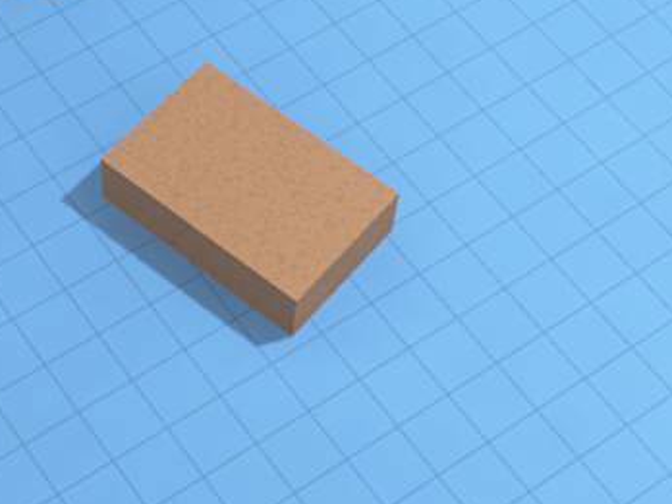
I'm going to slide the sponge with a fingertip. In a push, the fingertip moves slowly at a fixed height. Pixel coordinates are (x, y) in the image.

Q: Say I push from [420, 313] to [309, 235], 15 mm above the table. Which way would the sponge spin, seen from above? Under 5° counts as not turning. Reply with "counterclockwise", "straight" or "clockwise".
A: straight
